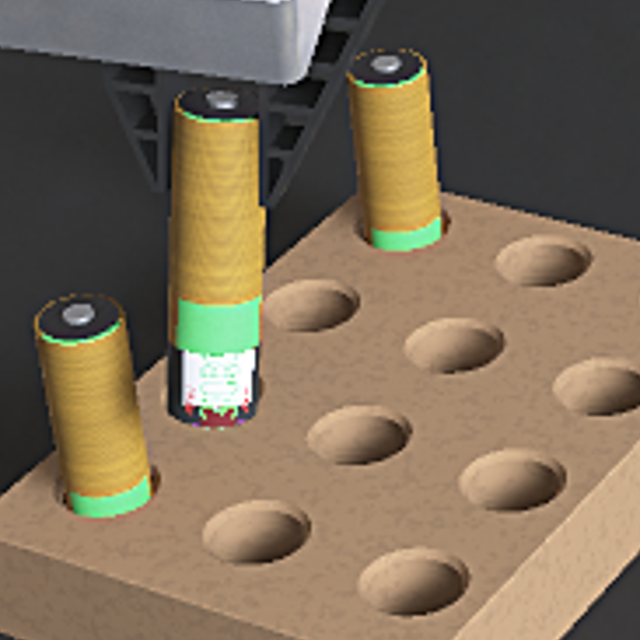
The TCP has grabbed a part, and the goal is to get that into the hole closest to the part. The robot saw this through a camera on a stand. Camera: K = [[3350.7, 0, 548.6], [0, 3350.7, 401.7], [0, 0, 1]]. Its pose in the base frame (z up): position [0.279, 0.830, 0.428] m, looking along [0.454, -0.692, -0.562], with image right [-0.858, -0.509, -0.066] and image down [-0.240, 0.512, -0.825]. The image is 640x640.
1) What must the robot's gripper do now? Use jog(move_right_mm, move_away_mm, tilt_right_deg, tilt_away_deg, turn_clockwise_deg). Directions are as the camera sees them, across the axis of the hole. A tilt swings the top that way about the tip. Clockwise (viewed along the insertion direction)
jog(5.4, -2.4, -9, -7, 0)

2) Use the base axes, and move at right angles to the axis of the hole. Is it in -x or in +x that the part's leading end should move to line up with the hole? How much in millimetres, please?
-x, 6 mm

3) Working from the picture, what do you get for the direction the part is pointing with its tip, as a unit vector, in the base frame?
[0.04, 0.19, -0.98]

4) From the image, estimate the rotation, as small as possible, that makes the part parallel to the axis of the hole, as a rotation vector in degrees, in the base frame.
[-11, 3, 0]

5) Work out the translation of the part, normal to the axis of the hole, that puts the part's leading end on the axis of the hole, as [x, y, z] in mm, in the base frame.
[-5.6, -1.6, 0.0]
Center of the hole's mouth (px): [256, 532]
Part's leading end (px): [211, 408]
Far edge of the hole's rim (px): [252, 505]
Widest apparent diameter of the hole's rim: 95 px
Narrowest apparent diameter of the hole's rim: 55 px
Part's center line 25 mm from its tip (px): [215, 294]
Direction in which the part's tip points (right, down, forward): [-0.07, 0.90, 0.44]
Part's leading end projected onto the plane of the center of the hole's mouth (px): [229, 529]
